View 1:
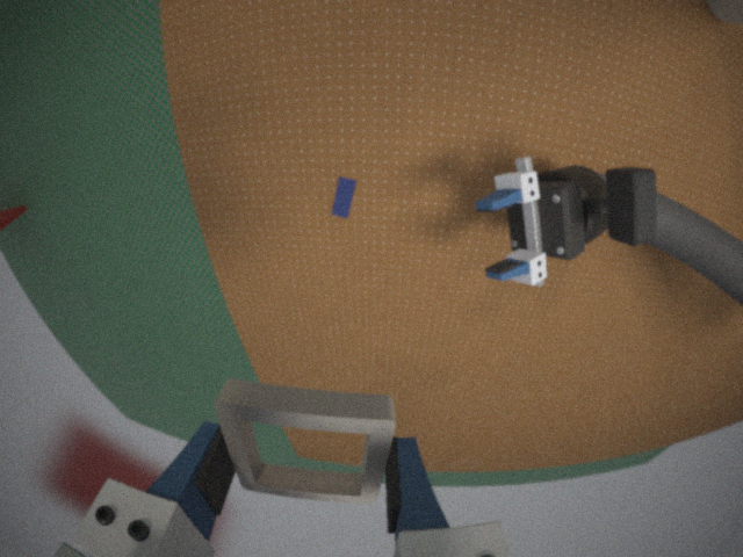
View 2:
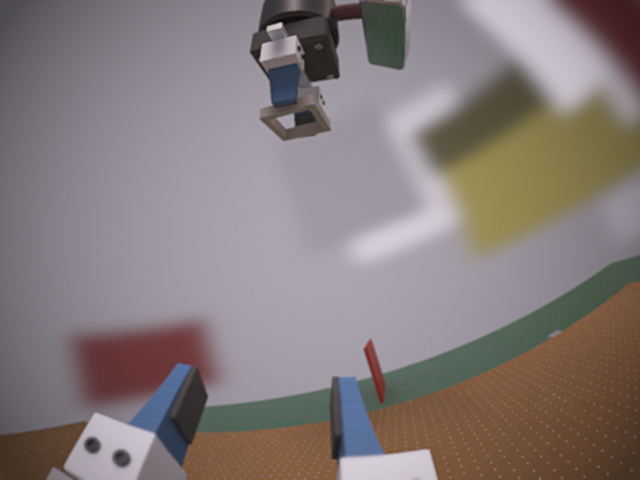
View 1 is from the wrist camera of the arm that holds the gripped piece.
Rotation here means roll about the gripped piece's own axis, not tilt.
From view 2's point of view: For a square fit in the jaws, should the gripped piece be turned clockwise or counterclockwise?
clockwise
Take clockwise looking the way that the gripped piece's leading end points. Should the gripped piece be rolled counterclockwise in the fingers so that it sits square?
yes
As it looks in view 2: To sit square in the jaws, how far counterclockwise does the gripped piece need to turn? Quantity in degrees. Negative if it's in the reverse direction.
-4
